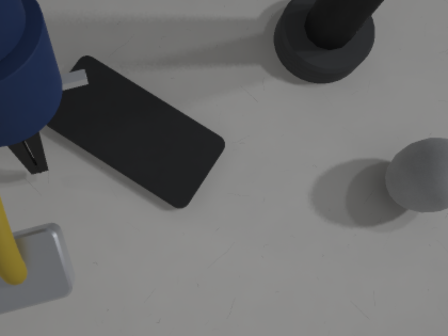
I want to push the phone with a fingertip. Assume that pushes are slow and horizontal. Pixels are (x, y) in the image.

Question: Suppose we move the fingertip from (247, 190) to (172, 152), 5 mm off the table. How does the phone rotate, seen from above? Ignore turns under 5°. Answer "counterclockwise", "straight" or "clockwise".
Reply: straight
